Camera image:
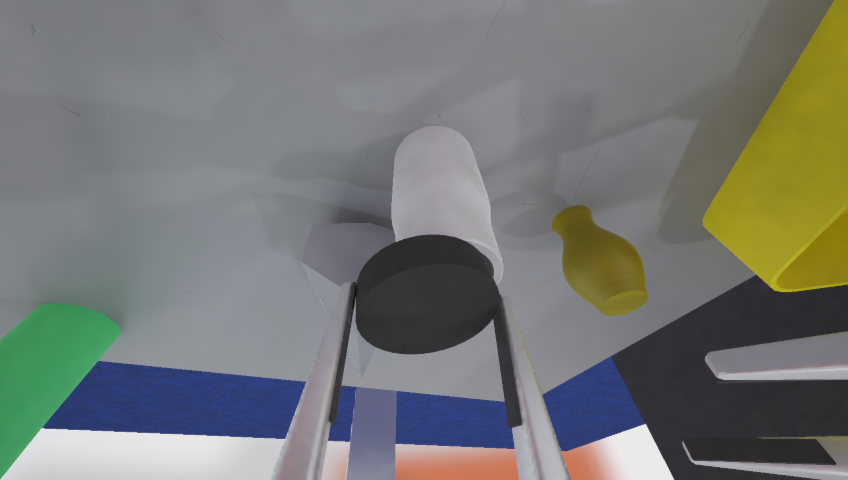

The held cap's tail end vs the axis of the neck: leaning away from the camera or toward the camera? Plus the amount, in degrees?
toward, 3°

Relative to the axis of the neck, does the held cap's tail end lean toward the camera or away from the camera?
toward

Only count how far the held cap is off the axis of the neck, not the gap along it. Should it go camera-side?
No.

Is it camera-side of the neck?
Yes.

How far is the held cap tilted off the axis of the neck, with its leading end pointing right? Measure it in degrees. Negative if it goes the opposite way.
-7

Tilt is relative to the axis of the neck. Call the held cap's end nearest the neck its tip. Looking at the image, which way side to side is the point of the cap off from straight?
Left

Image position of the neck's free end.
(449, 278)

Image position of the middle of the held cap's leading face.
(423, 284)

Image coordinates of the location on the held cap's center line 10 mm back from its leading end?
(429, 311)

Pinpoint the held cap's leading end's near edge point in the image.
(416, 235)

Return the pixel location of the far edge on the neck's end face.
(450, 307)

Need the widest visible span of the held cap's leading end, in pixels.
132 px

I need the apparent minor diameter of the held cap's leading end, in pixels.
87 px

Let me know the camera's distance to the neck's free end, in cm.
9.5 cm

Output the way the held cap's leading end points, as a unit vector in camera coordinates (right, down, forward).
[-0.17, -0.64, 0.75]

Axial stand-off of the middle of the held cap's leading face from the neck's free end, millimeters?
2.7 mm

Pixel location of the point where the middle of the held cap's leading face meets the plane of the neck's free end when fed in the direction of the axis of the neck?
(423, 277)

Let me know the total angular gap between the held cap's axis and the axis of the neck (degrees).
7°
